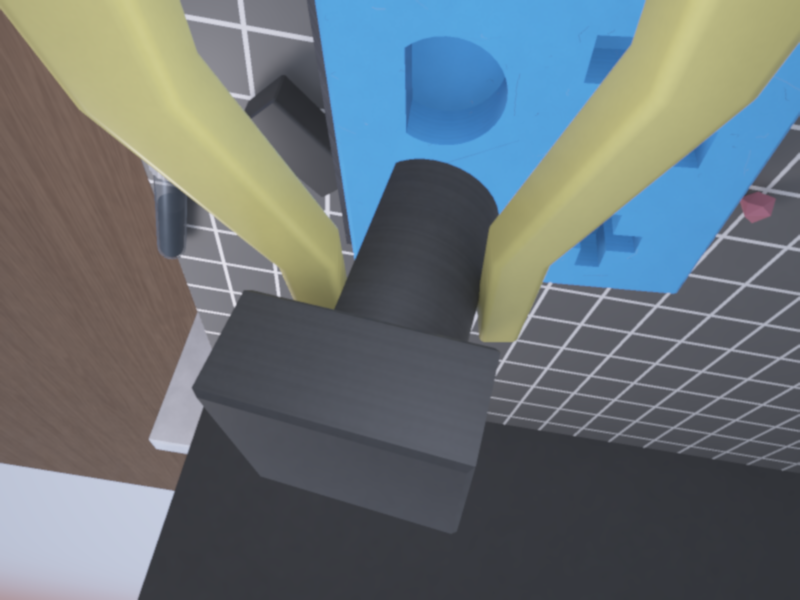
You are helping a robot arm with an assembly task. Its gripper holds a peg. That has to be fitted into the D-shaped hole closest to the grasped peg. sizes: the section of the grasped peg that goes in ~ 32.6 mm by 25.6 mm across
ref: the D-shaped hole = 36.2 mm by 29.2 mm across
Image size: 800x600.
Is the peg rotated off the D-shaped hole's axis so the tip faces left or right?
right
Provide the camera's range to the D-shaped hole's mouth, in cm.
17.1 cm
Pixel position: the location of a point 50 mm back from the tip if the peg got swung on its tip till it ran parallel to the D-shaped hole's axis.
(411, 392)
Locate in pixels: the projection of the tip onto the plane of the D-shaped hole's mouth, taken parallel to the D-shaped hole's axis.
(448, 99)
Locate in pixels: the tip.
(434, 206)
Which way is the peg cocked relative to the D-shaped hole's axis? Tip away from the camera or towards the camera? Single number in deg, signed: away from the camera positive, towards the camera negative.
-1
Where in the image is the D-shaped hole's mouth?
(443, 95)
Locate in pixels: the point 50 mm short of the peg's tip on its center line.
(372, 385)
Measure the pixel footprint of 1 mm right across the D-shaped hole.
3.5
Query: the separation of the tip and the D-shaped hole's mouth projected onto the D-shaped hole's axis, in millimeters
41.7 mm
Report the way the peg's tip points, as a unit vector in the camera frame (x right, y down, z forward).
[0.28, -0.81, 0.52]
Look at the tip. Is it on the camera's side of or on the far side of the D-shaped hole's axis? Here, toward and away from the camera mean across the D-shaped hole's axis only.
far side
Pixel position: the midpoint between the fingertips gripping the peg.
(414, 321)
